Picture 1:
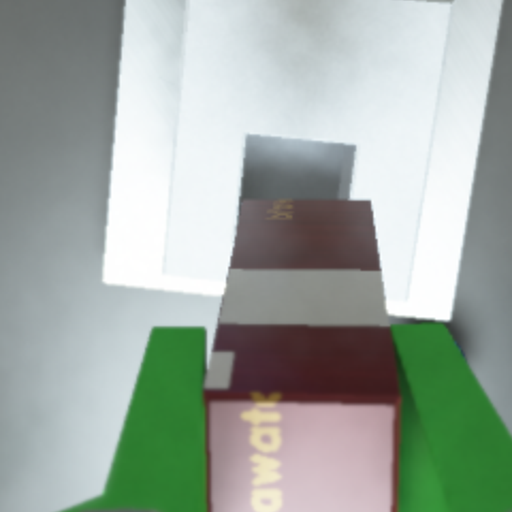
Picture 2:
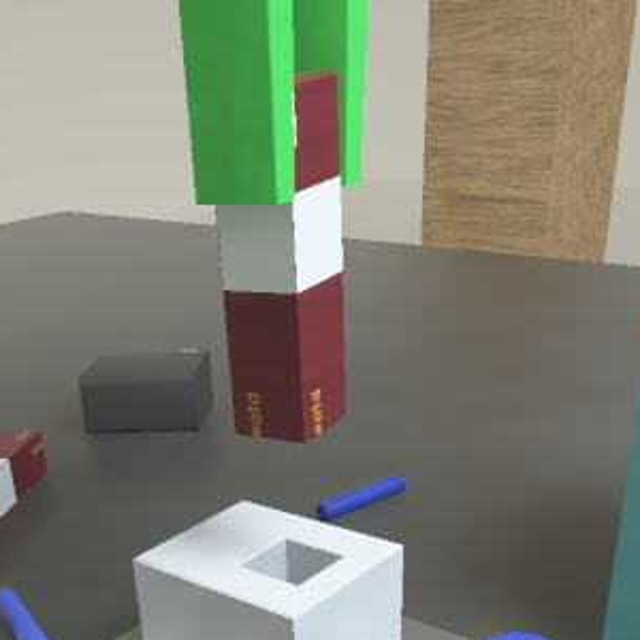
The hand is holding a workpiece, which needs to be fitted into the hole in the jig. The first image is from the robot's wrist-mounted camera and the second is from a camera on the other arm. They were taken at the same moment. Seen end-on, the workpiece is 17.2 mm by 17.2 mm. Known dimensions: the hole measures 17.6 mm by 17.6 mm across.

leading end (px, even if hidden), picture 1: (306, 258)
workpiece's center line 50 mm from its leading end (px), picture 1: (302, 411)

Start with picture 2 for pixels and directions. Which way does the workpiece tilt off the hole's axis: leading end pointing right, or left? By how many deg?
right, 1°
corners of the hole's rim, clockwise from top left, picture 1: (246, 134), (356, 145), (342, 250), (234, 238)

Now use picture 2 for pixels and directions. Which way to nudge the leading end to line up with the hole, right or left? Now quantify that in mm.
left, 1.1 mm
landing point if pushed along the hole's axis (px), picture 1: (300, 196)
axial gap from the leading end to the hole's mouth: 32.0 mm
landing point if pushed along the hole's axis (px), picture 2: (295, 558)
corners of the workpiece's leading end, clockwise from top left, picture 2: (240, 435), (279, 409), (342, 418), (303, 445)

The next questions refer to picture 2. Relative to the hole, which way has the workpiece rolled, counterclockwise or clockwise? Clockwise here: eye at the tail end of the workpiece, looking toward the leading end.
counterclockwise

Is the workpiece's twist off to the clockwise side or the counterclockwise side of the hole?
counterclockwise

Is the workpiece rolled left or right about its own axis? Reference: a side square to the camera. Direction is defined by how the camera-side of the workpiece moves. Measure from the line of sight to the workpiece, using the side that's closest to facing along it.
left
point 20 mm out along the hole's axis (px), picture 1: (297, 228)
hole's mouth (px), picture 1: (294, 192)
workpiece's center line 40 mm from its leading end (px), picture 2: (279, 230)
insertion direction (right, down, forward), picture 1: [0.11, -0.29, 0.95]
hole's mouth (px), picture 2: (291, 559)
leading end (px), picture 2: (291, 426)
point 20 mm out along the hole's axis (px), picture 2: (288, 479)

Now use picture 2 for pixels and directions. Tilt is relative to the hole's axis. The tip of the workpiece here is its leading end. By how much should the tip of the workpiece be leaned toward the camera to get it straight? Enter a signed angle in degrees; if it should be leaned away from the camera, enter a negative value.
2°

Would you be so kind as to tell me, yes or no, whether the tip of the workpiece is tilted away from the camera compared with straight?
Yes

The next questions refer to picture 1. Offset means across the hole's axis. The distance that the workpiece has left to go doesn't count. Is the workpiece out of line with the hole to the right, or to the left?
right

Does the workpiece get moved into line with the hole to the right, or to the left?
left
